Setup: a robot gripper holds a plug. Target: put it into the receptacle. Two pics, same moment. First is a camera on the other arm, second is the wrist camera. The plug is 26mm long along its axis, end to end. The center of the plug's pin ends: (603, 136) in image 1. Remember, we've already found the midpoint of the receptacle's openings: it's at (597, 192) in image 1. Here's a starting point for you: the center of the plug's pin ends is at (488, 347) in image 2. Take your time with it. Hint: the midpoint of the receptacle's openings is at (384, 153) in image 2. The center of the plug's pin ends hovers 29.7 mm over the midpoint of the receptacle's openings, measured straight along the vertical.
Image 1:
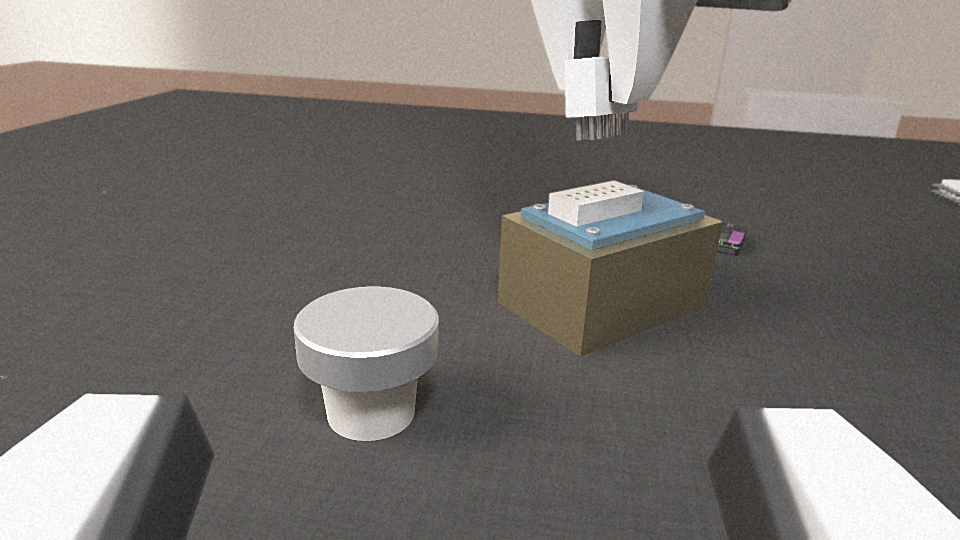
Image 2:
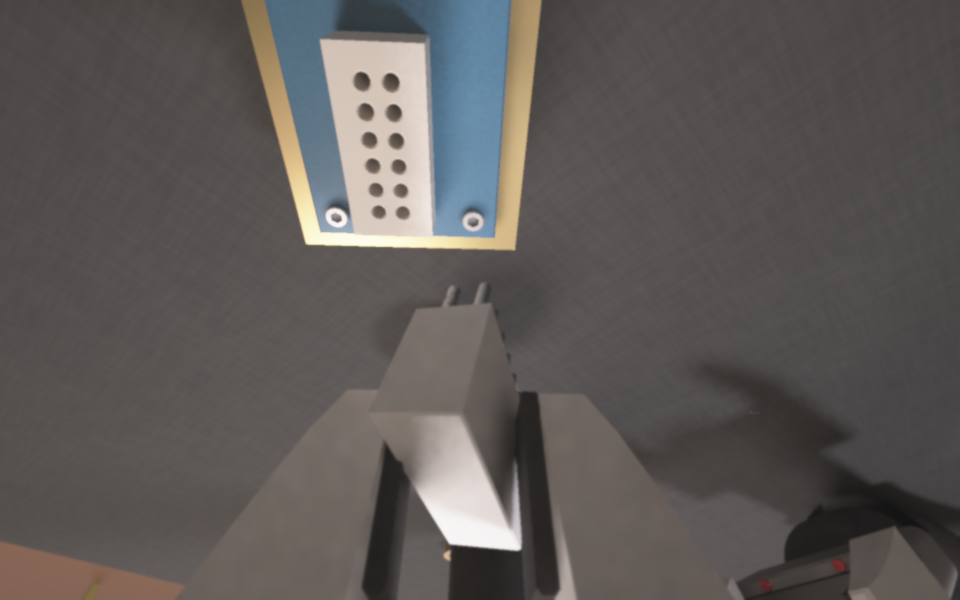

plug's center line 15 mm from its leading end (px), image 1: (602, 93)
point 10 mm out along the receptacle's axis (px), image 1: (600, 168)
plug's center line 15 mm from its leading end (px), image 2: (471, 418)
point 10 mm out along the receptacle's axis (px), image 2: (374, 175)
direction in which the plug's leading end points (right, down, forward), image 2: [0.19, -0.62, 0.76]
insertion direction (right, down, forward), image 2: [0.00, -0.65, 0.76]
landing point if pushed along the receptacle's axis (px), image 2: (486, 251)
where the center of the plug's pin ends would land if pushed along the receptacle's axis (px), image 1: (594, 216)
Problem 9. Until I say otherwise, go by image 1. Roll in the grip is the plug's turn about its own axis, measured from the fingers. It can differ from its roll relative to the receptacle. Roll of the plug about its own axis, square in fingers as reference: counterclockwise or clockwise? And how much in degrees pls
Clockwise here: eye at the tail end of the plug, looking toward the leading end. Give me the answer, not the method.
16.5 degrees counterclockwise
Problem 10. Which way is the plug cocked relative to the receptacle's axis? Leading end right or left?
right
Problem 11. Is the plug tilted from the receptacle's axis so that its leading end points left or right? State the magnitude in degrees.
7.2 degrees right
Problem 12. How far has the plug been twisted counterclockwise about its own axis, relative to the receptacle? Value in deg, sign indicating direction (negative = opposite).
+16.6
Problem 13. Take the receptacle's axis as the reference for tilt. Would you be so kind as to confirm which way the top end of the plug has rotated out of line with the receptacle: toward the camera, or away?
Away
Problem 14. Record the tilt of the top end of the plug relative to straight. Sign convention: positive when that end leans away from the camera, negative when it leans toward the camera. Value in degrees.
8.2°
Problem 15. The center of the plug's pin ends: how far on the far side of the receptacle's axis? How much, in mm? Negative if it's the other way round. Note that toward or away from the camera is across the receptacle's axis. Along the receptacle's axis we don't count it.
-30.2
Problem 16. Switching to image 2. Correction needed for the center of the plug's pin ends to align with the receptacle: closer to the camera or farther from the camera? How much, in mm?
18.5 mm closer
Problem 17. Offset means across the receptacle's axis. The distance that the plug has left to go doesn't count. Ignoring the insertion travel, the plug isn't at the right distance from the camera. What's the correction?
Bring it closer to the camera.
